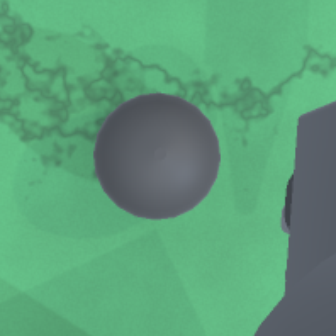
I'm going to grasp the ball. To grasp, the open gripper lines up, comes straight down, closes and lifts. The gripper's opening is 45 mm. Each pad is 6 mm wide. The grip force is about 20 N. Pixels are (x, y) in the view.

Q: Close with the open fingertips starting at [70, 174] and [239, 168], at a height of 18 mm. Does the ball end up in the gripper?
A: Yes.
